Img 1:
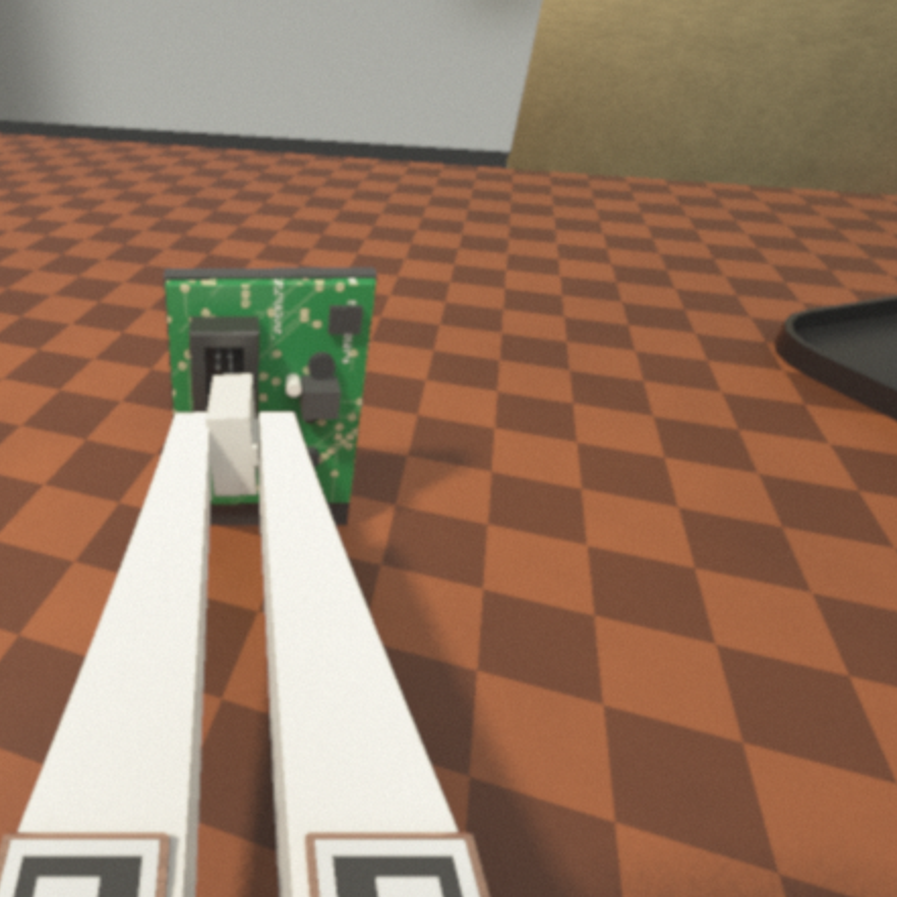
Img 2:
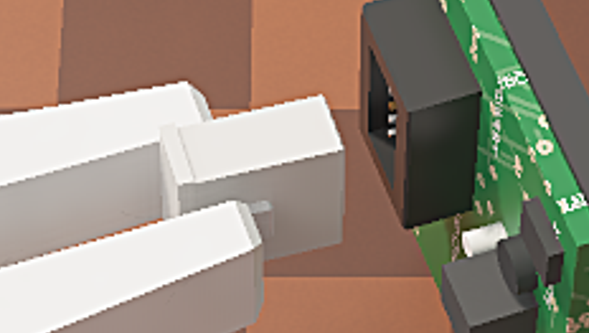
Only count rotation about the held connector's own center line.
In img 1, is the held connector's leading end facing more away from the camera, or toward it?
Away

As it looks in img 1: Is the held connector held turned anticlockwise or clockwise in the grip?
Anticlockwise

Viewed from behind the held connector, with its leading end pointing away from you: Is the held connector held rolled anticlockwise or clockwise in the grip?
Anticlockwise
